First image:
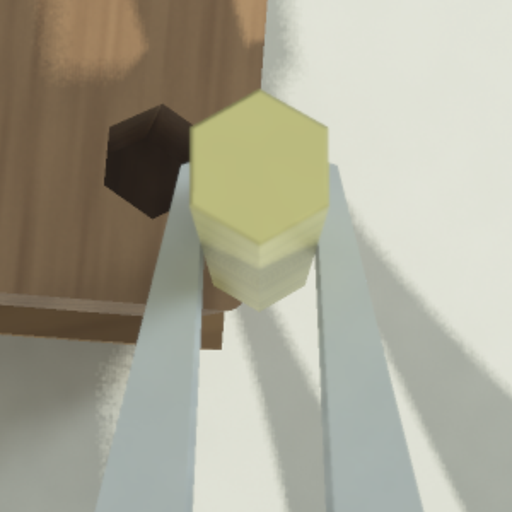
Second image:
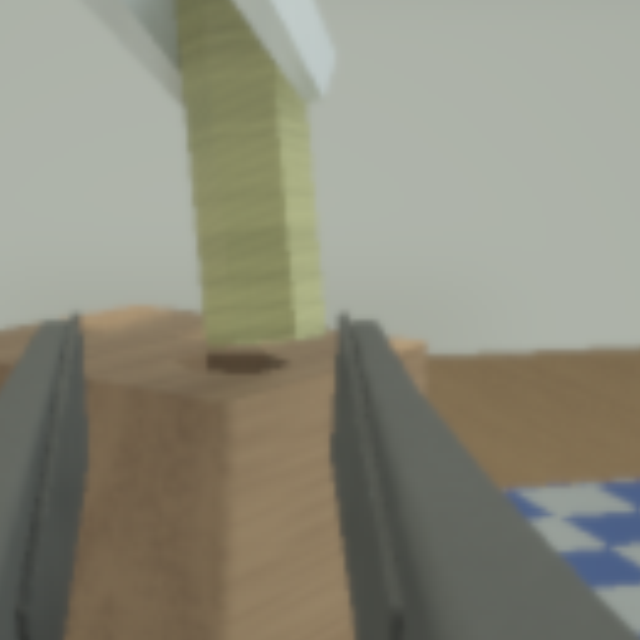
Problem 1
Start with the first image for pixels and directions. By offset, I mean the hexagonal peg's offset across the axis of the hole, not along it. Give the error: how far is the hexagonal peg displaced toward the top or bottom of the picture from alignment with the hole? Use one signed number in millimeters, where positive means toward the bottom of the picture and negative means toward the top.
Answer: +15 mm

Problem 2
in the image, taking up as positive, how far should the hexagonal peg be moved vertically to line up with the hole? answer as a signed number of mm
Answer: +15 mm

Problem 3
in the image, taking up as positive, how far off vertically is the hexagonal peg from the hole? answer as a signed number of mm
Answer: -15 mm

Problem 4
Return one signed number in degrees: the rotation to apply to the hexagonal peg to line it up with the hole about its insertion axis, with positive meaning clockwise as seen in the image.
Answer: 4.0

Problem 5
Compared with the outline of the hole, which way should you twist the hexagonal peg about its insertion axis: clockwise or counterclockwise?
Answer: Twist it clockwise.

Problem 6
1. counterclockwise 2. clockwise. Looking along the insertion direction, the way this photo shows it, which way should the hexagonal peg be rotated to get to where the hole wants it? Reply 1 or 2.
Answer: 2

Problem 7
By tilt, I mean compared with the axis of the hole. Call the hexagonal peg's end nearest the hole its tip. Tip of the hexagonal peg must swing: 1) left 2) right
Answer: 1

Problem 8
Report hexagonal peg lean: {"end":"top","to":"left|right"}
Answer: {"end":"top","to":"left"}

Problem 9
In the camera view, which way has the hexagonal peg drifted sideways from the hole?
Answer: To the right

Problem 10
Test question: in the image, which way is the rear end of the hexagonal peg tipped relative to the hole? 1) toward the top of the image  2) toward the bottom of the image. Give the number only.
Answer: 1

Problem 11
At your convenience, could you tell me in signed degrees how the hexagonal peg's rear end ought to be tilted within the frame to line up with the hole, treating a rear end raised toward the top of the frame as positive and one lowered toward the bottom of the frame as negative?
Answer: -3.7°

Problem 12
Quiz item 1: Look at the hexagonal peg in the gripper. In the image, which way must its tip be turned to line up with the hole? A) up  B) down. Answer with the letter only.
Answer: A
